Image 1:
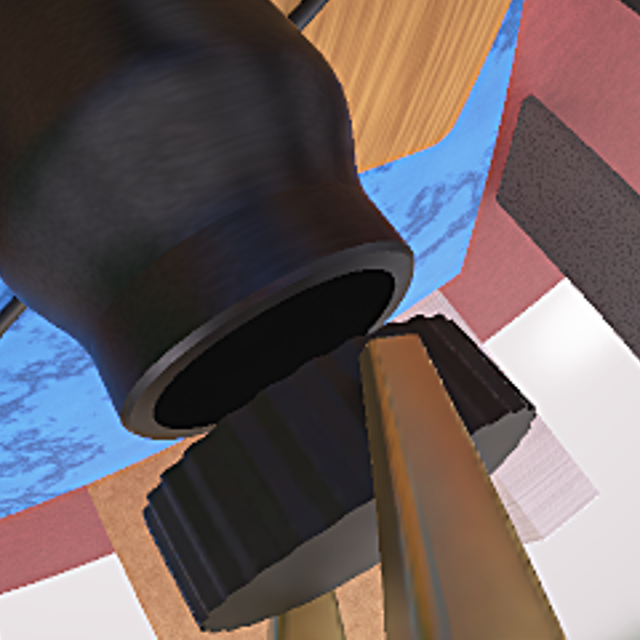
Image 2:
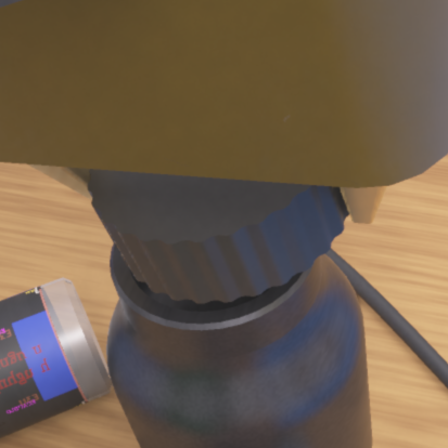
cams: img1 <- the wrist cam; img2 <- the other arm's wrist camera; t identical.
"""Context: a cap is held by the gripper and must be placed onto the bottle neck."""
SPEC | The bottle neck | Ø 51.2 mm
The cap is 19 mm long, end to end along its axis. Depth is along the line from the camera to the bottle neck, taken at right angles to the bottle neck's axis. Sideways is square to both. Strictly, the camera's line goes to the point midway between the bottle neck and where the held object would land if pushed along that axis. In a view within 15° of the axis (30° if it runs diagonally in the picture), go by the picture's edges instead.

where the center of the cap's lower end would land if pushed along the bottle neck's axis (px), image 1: (273, 377)
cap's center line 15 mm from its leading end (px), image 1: (365, 514)
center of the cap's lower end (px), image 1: (312, 441)
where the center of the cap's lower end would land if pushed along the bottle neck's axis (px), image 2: (244, 245)
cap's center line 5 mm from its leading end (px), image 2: (230, 194)
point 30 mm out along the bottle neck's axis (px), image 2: (190, 153)
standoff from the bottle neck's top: 12.7 mm
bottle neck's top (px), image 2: (213, 243)
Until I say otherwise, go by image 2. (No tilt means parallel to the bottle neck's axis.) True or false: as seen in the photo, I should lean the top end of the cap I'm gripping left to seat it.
False
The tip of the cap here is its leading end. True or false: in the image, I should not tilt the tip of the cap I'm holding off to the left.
False
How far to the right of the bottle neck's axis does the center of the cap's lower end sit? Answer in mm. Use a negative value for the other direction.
7.1
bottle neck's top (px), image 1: (280, 358)
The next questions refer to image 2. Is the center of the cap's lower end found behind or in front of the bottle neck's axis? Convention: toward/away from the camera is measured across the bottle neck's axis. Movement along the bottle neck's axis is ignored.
in front
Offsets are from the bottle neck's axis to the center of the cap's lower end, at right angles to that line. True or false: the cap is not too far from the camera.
True
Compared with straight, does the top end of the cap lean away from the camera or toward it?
away
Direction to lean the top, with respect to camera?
Toward the camera.
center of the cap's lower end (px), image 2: (236, 209)
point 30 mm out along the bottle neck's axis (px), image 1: (384, 519)
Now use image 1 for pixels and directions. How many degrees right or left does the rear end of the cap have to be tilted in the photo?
3° left.
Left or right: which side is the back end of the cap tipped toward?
Right
